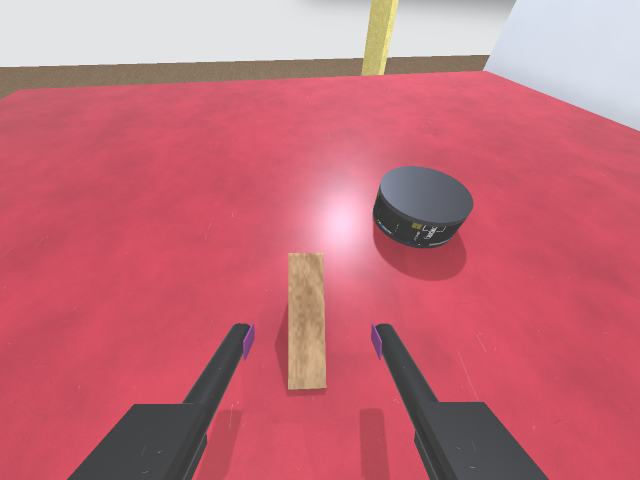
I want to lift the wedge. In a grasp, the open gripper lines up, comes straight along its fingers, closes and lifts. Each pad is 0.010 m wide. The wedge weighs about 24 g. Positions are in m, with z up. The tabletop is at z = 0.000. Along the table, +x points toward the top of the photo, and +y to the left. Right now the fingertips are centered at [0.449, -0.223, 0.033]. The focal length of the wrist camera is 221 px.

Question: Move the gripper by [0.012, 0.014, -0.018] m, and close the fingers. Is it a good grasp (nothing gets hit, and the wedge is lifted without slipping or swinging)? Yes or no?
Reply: Yes
